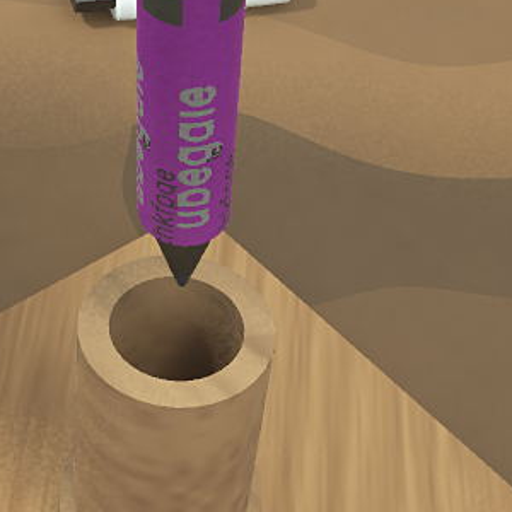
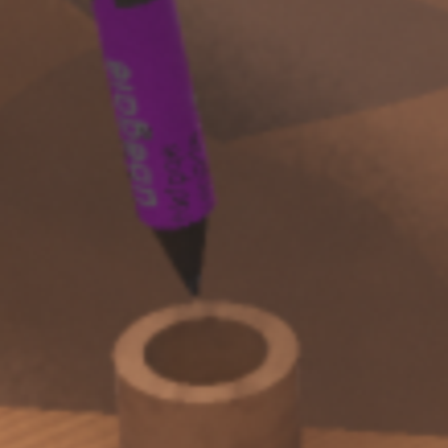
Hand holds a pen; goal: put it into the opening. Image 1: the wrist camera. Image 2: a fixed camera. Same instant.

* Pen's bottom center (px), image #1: (181, 283)
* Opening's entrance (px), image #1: (176, 326)
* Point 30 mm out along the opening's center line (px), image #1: (192, 159)
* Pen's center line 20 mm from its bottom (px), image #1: (185, 182)
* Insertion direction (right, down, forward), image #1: [-0.06, 0.76, 0.64]
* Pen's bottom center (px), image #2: (194, 294)
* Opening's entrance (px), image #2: (205, 351)
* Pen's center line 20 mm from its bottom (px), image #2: (169, 175)
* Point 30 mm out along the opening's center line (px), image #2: (196, 167)
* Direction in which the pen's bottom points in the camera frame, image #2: [0.16, 0.81, 0.56]
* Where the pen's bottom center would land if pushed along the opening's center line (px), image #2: (198, 355)
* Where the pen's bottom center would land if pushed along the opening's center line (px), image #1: (176, 335)

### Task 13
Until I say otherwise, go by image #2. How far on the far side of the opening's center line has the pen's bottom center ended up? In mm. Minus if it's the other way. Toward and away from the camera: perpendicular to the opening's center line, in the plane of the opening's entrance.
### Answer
-0.9

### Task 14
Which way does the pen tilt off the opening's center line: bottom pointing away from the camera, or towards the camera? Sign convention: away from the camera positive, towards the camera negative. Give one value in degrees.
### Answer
+2.2

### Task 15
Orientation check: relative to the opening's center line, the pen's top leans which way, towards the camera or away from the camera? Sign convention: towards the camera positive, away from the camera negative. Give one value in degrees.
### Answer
+2.2

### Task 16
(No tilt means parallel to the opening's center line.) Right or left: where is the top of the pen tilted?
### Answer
left

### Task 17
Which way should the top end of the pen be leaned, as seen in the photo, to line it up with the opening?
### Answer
Right

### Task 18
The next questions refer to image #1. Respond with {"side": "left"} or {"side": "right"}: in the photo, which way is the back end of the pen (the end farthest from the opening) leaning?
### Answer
{"side": "left"}

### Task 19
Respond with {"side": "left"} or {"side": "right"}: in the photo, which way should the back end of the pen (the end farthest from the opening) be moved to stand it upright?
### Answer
{"side": "right"}
